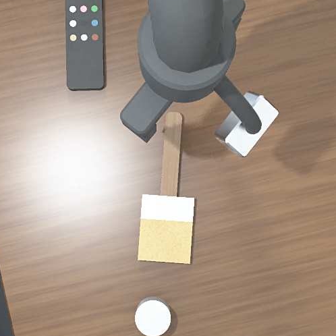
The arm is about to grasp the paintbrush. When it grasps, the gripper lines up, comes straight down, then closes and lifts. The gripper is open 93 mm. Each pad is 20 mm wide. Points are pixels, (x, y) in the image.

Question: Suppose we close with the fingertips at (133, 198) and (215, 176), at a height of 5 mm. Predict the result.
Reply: It's held firmly, and lifts cleanly.
